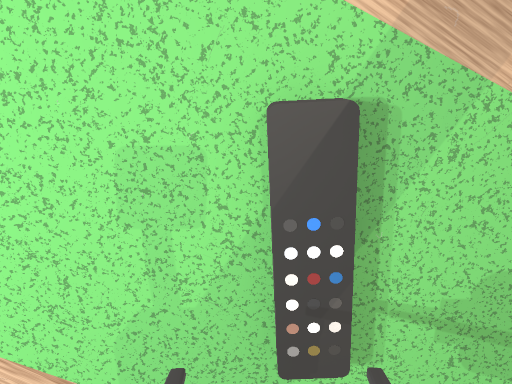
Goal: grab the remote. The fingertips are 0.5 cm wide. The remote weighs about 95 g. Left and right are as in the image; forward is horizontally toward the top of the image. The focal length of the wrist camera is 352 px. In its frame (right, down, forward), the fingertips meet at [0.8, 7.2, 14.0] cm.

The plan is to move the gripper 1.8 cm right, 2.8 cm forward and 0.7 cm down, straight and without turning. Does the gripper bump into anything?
No
